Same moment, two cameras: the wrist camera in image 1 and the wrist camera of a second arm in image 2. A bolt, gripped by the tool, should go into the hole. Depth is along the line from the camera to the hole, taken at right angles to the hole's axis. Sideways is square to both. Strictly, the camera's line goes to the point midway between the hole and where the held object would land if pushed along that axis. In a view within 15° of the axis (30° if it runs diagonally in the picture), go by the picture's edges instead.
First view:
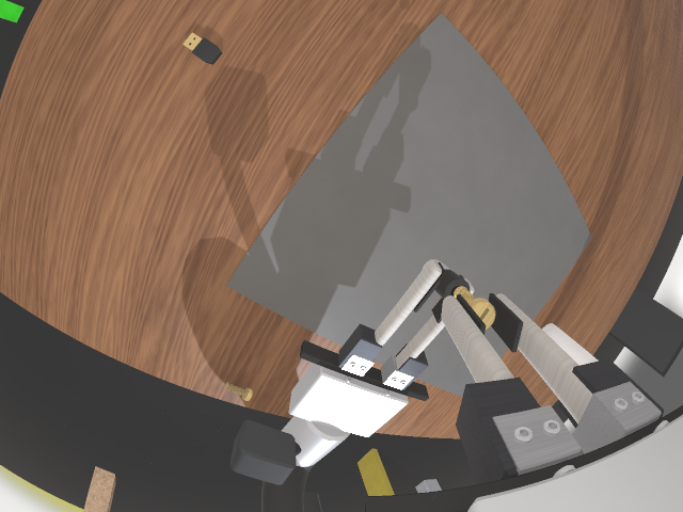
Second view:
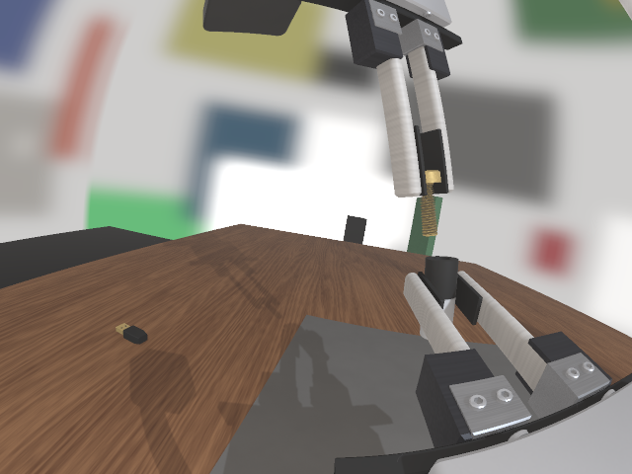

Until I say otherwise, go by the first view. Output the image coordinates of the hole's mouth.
[457, 292]
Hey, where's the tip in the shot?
[460, 292]
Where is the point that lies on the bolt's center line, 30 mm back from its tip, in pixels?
[481, 317]
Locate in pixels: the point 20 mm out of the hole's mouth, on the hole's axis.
[473, 307]
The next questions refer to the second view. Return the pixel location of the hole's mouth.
[442, 258]
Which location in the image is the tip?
[430, 235]
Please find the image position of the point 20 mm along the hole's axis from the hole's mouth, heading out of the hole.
[443, 217]
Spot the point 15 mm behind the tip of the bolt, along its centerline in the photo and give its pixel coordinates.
[427, 204]
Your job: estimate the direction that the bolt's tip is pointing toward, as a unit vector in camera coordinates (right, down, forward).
[0.12, 0.98, 0.14]
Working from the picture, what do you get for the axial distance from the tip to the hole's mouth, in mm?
11 mm
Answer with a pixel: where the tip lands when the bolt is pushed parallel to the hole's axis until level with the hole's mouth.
[429, 257]
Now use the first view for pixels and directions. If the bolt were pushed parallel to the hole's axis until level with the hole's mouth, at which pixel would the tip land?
[452, 285]
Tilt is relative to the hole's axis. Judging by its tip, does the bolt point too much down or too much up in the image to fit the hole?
up
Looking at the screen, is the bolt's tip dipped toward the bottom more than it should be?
No
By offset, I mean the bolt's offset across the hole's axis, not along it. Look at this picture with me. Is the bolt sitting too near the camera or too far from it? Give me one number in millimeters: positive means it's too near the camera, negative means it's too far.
+6 mm
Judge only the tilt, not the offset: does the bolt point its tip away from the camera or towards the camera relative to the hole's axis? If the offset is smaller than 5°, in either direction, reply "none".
Away
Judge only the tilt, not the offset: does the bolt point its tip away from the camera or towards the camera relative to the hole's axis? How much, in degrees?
Away, 6.1°
